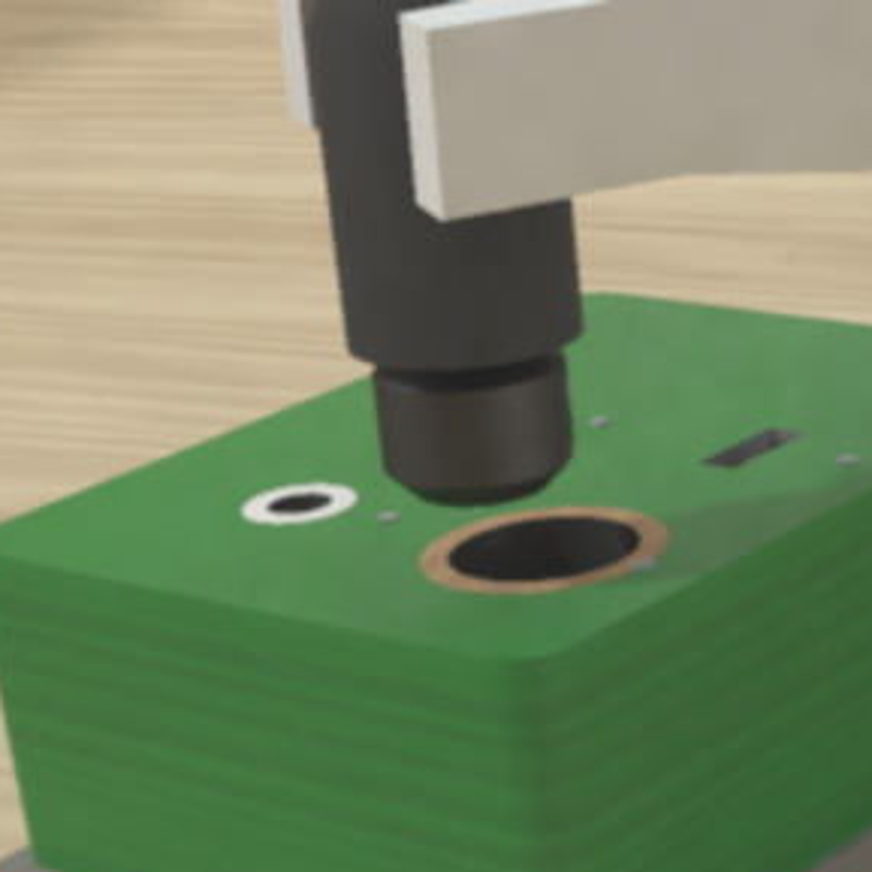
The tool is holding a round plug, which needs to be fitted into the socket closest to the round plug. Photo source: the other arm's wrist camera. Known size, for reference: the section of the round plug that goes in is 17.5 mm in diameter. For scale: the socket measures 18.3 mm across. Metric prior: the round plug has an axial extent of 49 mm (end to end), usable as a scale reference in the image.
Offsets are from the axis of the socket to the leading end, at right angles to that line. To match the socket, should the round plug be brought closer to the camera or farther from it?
Farther
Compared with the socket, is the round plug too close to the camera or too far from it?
Too close
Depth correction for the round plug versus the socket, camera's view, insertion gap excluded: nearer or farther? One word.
farther
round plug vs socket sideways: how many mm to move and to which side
5 mm, right
